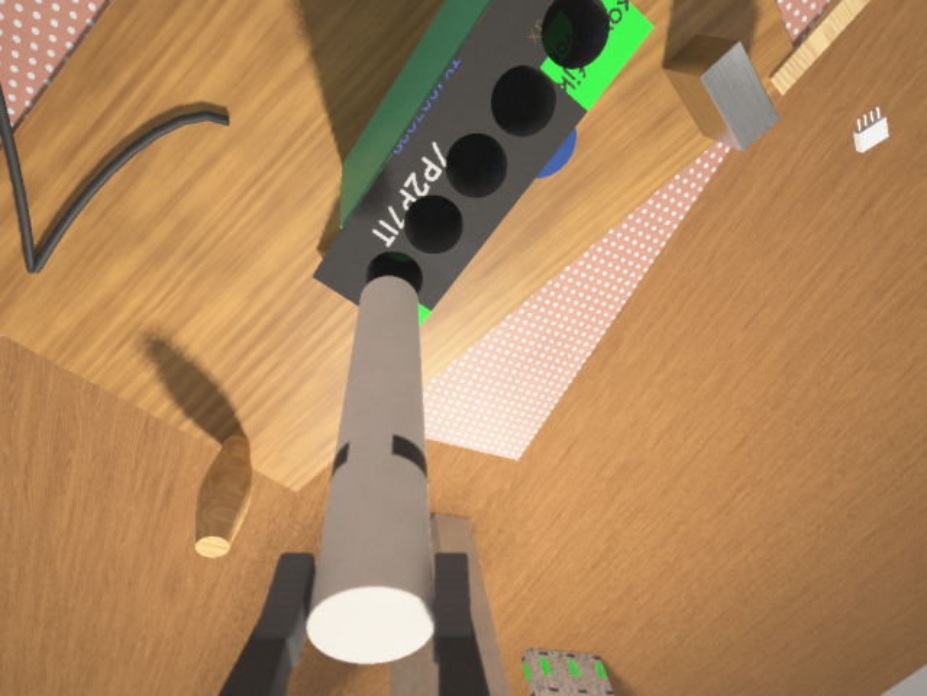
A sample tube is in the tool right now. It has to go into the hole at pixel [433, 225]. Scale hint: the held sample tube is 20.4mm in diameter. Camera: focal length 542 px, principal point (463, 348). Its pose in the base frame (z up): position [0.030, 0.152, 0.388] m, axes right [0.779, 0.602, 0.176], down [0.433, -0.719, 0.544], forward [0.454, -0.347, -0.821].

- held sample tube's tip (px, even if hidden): (389, 301)
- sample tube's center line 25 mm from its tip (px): (387, 336)
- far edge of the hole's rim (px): (428, 253)
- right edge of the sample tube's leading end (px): (415, 305)
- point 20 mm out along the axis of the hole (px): (432, 240)
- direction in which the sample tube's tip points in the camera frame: [-0.09, -0.51, 0.86]
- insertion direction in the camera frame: [-0.04, -0.46, 0.89]
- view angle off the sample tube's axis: 26°
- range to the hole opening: 20.6 cm
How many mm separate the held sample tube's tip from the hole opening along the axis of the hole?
Can't tell exactly from nearly end-on: roughly 3 to 24 mm. A look from the side would settle it.
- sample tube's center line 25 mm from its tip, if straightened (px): (382, 332)
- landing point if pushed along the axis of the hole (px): (393, 282)
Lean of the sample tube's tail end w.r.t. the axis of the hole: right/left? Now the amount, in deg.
4° right
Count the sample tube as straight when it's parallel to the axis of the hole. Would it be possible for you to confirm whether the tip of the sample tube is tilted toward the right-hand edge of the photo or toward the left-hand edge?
It is tilted toward the left-hand edge.
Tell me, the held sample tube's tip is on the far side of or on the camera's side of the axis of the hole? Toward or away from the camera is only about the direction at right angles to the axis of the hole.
far side
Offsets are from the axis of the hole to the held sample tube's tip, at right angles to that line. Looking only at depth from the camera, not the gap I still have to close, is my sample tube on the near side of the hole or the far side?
It's on the far side.
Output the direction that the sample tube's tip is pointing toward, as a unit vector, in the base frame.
[0.10, 0.01, -1.00]
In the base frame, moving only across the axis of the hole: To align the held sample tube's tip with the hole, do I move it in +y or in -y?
+y
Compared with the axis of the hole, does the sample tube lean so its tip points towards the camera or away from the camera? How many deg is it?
3° towards
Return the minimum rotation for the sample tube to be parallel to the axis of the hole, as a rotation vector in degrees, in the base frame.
[-1, -5, 0]
